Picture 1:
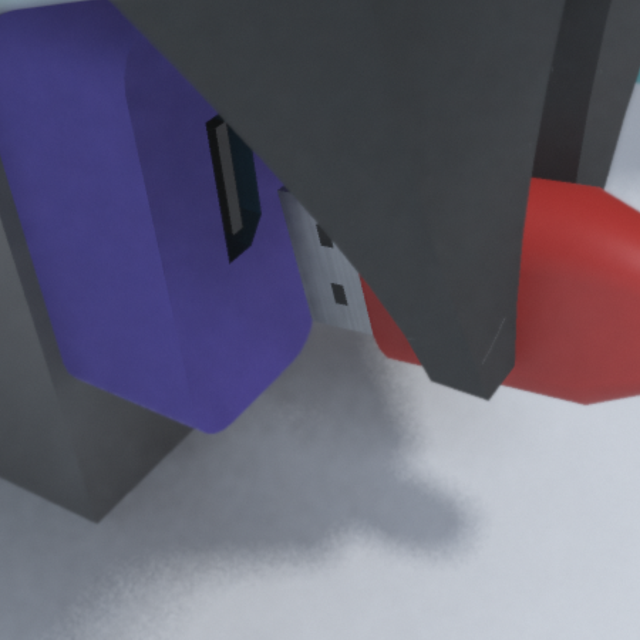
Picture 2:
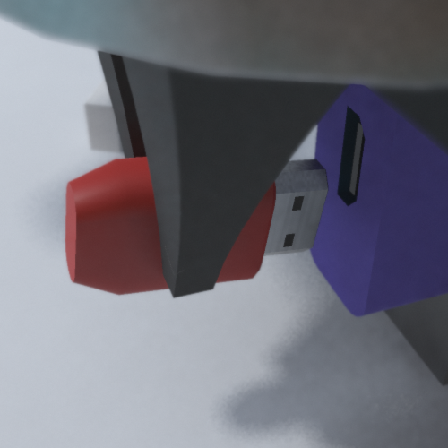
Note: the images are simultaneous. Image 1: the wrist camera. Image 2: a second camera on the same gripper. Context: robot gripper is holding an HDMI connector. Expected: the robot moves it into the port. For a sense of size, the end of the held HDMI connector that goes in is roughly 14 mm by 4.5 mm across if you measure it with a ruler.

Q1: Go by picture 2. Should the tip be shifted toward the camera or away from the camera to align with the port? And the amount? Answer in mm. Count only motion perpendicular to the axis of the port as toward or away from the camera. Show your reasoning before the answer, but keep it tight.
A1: Picture 2: tip at x=314, y=210, port at x=351, y=161
Picture 1: tip at x=307, y=244, port at x=236, y=182
Let g be the gap along the axis, d the offset away from picture 2's camera, and s the offset downward in picture 2
s ≈ 5.5 mm
In picture 2 it looks 6.3 mm out along the axis: 0.89 g + 0.45 d - 0.01 s = 6.3
In picture 1 it looks 3.4 mm across the axis (down is positive): 0.98 d + 0.18 s = 3.4
Solving: g = 5.9 mm, d = 2.5 mm
Answer: Toward, 2.5 mm

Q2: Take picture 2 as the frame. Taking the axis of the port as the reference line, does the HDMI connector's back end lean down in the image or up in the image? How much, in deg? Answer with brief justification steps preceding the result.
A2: Tip at x=314, y=210
30 mm back along its center line: x=103, y=230
If it were straight, that would be at x=104, y=258
The difference has a component of 28.4 px up in the image
At about 7.76 px/mm, that's 28.4 / 7.76 = 3.7 mm
Its back end leans asin(3.7 / 30) = 7° that way, so its tip points down in the image
Answer: Up, 7 deg

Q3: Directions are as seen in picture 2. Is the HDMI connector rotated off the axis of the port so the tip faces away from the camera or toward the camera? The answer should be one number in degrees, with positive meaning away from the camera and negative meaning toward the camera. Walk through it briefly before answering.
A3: If it were straight, the HDMI connector would be seen about 67° from end-on
It's seen about 61° from end-on
Its back end leans 67 - 61 = 6° toward the camera, so its tip points away from the camera
Answer: +6
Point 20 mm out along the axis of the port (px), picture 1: x=433, y=245
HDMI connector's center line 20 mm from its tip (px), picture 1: x=501, y=281
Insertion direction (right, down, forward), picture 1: [-0.89, -0.28, 0.35]
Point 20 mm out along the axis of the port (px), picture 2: x=214, y=191
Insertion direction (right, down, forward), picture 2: [0.96, -0.21, 0.21]
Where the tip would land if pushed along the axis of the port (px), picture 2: x=352, y=201
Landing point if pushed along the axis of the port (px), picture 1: x=255, y=227
